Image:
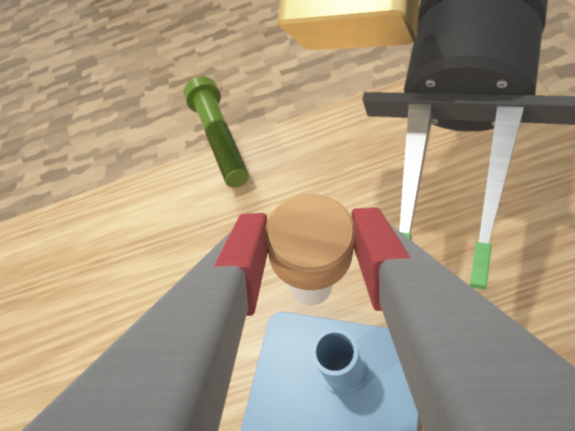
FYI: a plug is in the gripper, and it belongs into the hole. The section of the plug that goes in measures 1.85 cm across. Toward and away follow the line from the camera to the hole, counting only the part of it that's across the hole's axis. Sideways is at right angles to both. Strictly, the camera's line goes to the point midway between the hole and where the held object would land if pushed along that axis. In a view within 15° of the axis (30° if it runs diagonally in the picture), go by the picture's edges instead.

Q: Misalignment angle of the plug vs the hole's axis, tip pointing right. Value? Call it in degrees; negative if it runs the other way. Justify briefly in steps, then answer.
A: Tip at (310, 285)
30 mm back along its center line: (310, 244)
If it were straight, that would be at (294, 247)
The difference has a component of 15.6 px right
At about 3.33 px/mm, that's 15.6 / 3.33 = 4.7 mm
Its top leans asin(4.7 / 30) = 9° that way, so its tip points left
Final answer: -9

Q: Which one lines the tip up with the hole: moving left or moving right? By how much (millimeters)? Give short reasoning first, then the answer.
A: Tip at (310, 285), hole at (334, 351)
Gap along the axis ≈ 84.7 mm
Pushed straight in, it lands at (337, 349)
Its miss has a component of 3.9 px right
Scale that way ≈ 1.97 px/mm
Offset = 3.9 / 1.97 = 2.0 mm
Final answer: left, 2.0 mm
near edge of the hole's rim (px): (342, 369)
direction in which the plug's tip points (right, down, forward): [0.05, 0.54, 0.84]
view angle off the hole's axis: 16°
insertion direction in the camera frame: [0.21, 0.51, 0.84]
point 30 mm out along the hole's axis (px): (326, 333)
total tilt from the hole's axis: 9°
